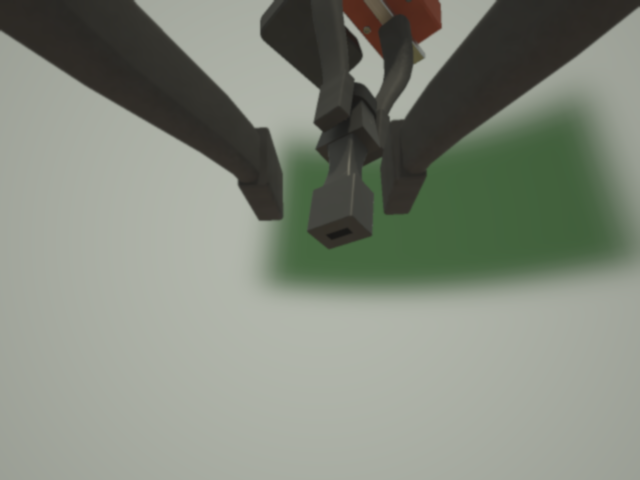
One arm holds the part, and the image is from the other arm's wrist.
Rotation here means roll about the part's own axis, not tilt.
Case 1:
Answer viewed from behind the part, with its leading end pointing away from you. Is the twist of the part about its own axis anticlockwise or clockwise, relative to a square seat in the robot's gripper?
Anticlockwise
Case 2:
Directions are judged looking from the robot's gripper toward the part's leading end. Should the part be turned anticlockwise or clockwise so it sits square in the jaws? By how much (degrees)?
6 deg clockwise
